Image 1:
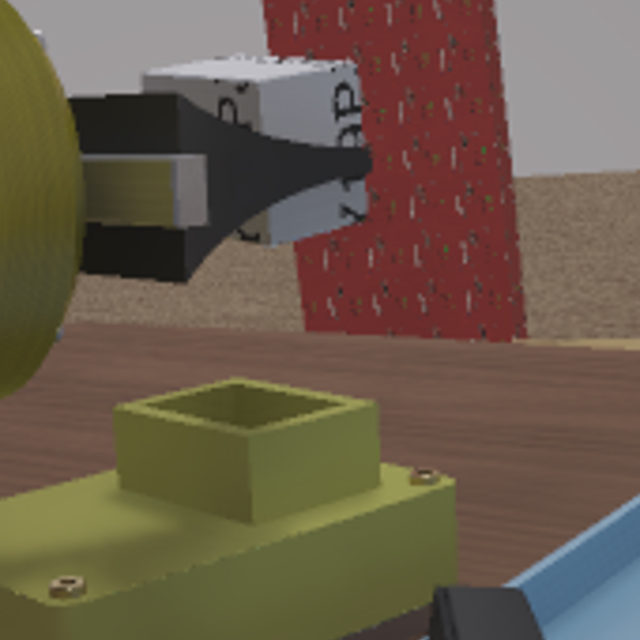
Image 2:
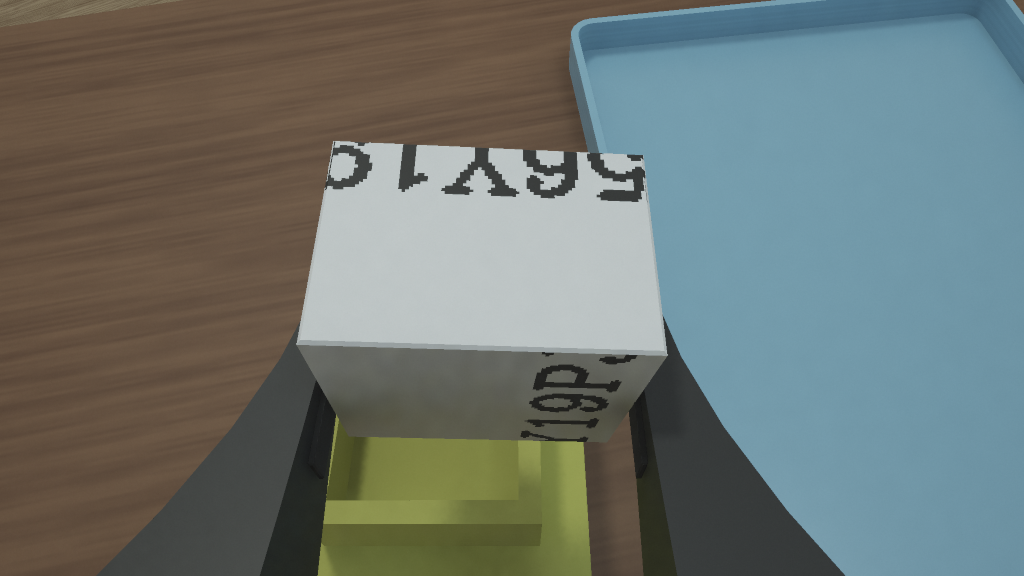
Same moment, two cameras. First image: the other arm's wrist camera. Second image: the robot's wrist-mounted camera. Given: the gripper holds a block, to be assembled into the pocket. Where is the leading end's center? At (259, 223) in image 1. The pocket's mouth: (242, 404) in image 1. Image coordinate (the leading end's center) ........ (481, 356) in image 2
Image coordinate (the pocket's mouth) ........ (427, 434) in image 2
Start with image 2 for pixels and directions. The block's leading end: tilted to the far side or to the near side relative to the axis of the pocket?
Far side

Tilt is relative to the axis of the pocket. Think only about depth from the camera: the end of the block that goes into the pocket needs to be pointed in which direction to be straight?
Toward the camera

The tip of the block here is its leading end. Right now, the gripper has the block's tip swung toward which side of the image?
Left

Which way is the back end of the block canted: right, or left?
It's canted right.

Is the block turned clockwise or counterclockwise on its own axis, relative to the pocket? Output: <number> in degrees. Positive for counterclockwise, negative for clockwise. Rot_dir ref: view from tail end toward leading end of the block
0

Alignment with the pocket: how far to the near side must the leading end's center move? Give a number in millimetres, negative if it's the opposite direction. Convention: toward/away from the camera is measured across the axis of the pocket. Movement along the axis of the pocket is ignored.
-6

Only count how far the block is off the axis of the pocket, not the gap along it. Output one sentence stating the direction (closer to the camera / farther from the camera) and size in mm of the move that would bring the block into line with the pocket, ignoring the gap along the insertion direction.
Move it 6 mm farther from the camera.
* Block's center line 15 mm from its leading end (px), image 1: (253, 143)
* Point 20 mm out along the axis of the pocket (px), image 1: (235, 303)
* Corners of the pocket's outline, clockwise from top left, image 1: (140, 405), (234, 383), (347, 403), (250, 429)
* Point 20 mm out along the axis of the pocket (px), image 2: (411, 388)
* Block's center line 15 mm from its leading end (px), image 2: (484, 305)
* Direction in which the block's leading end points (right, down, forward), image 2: [-0.06, 0.48, 0.88]
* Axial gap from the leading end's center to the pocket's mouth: 37 mm
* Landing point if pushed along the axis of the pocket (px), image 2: (492, 449)
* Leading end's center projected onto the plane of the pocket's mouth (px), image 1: (272, 415)

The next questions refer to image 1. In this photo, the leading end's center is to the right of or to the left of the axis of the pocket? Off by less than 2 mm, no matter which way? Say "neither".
Right

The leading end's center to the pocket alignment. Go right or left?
Left
